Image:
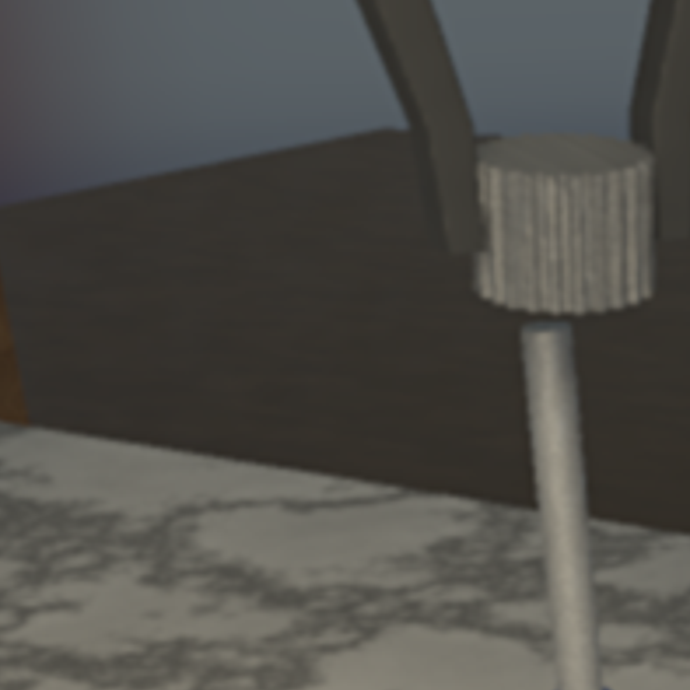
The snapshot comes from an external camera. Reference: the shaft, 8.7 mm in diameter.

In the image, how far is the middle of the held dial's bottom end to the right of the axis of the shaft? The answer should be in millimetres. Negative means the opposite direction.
3.9

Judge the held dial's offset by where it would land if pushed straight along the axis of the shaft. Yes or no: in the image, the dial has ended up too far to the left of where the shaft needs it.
No

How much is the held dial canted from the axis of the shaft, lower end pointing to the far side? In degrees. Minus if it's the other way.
5

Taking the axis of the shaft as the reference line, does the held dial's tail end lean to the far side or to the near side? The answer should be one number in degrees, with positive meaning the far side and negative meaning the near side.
-5

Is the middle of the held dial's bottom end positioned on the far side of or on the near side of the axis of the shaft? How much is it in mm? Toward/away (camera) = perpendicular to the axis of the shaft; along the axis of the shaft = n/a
Hard to tell from this view: somewhere between 18.0 mm to the near side and 5.0 mm to the near side. A closer look or another angle would help.

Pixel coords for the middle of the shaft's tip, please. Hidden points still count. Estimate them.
(546, 327)

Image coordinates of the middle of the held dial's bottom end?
(565, 287)

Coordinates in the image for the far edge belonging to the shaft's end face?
(545, 322)

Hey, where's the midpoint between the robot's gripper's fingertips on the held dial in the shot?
(561, 241)

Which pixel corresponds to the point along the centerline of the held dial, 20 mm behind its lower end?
(561, 163)

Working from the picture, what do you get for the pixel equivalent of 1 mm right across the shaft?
5.7

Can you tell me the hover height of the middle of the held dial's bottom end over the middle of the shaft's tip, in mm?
9.3 mm

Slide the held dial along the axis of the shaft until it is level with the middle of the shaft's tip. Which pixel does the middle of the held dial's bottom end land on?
(570, 343)

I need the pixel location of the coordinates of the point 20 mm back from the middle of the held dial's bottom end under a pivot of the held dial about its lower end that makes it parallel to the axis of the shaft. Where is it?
(553, 161)

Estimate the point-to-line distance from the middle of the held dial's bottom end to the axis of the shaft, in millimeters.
15.4 mm
